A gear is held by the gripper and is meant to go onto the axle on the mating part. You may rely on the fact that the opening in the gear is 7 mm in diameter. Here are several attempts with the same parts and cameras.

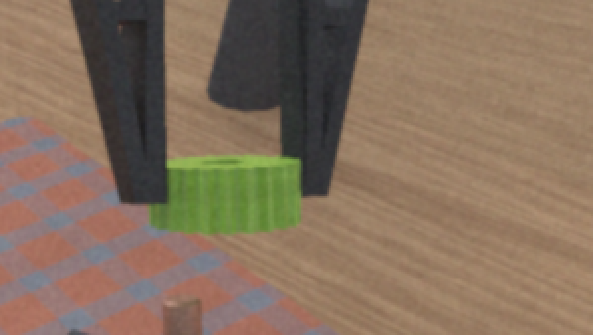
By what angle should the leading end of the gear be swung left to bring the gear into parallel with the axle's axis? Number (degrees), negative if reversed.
0
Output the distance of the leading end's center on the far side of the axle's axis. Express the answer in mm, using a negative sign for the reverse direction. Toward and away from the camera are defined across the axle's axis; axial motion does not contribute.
4.6
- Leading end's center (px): x=224, y=222
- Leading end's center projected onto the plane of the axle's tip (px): x=226, y=290

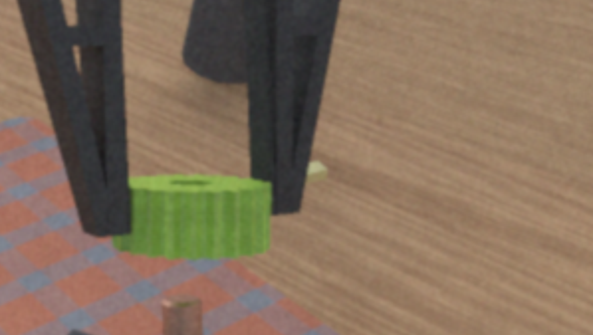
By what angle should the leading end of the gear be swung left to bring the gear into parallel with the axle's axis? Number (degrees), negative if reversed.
-3
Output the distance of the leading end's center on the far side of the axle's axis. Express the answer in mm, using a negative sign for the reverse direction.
-2.7
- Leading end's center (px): x=190, y=245
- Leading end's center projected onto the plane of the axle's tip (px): x=192, y=302

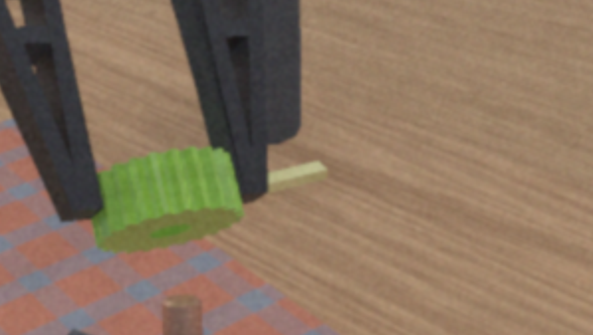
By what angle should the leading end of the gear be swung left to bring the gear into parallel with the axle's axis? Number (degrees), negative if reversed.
11
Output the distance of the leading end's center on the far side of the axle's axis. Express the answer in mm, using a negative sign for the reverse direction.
3.2
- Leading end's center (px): x=170, y=231
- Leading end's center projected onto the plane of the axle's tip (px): x=172, y=293

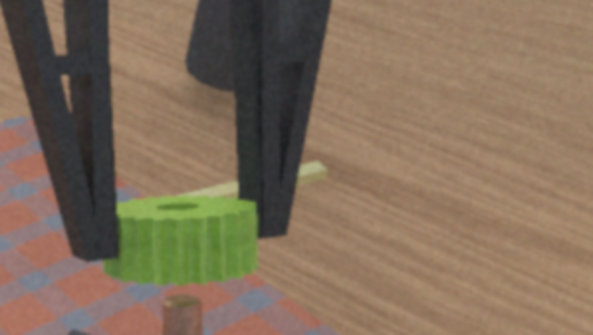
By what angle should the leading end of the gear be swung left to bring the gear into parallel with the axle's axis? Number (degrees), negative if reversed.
0
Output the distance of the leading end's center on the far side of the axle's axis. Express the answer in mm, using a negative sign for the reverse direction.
0.0
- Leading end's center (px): x=180, y=268
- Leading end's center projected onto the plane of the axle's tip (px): x=181, y=298

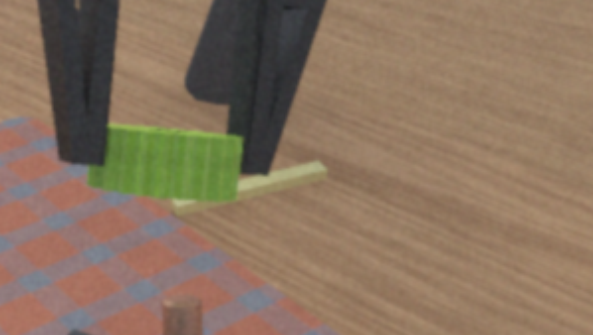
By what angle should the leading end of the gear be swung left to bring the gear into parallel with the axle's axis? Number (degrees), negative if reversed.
-8
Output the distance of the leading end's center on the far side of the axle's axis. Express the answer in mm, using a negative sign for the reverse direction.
4.8
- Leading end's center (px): x=161, y=191
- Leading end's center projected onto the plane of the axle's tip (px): x=165, y=291

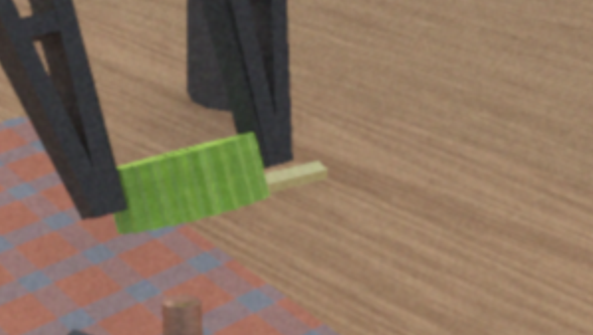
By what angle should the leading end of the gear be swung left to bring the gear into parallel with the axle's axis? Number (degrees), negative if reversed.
12
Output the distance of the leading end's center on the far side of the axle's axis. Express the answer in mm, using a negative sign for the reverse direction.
-1.9
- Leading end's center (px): x=193, y=213
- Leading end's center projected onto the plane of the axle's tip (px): x=196, y=301

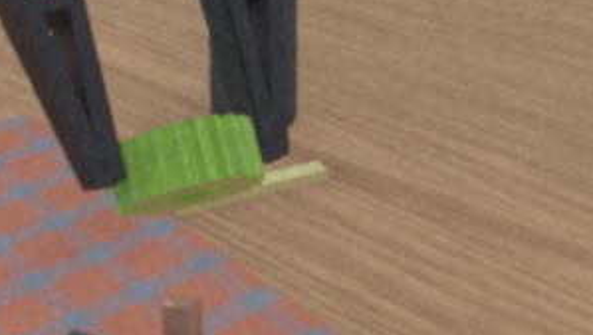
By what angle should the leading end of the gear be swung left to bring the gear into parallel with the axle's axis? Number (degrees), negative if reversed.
12
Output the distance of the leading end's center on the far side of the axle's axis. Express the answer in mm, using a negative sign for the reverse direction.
3.7
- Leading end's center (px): x=191, y=196
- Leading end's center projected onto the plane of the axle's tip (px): x=195, y=292

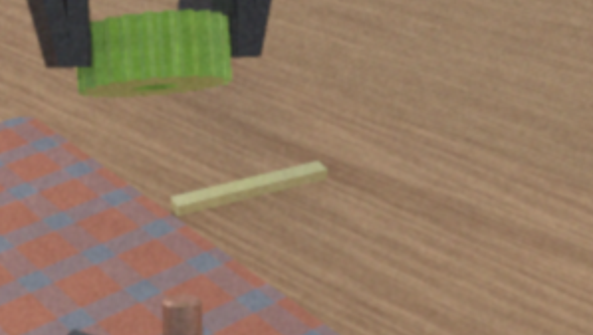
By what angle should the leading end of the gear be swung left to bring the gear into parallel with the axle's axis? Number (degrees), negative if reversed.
2
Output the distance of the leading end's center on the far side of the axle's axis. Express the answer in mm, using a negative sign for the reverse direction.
1.8
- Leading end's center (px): x=154, y=87
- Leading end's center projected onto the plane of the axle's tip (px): x=163, y=296
